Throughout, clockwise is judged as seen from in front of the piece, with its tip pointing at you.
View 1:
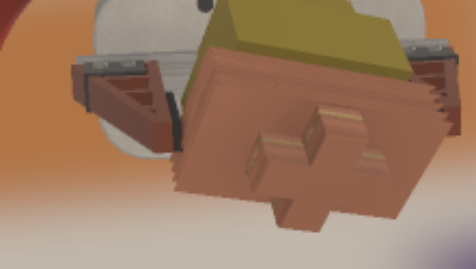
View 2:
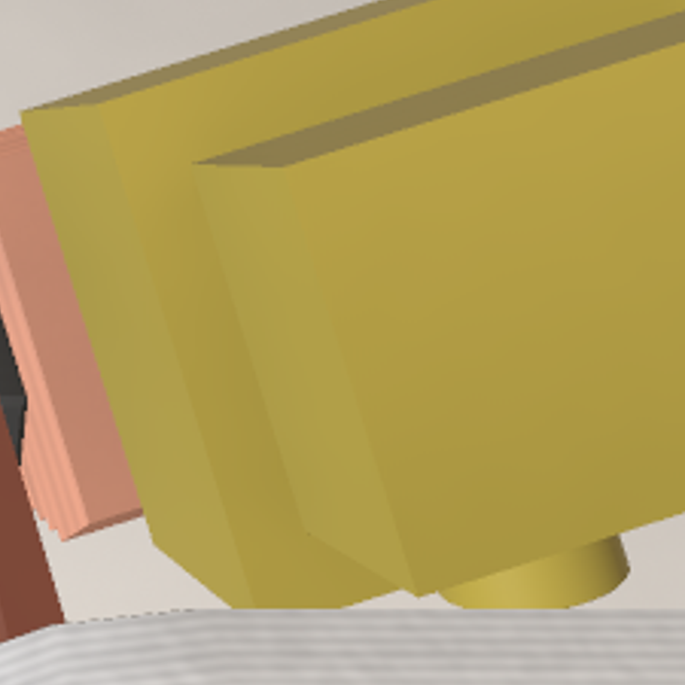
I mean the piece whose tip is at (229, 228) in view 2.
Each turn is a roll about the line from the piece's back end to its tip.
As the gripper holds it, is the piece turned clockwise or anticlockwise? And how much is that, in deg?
clockwise, 17°
